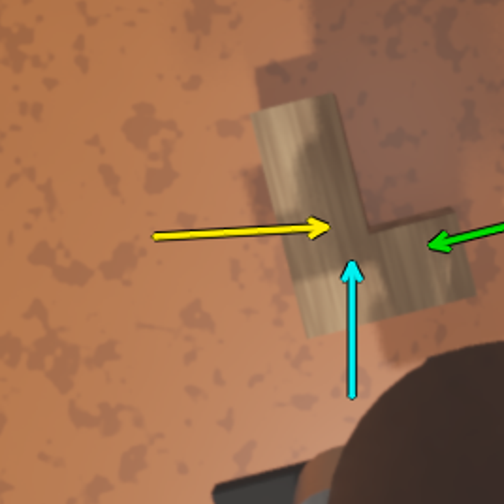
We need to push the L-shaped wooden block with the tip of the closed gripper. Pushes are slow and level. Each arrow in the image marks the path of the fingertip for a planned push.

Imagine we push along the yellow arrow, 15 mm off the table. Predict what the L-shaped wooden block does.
It slides along with almost no turn.

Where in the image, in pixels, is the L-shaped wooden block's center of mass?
(349, 225)

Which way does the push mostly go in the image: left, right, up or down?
right

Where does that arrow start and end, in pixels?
From (155, 236) to (325, 227)
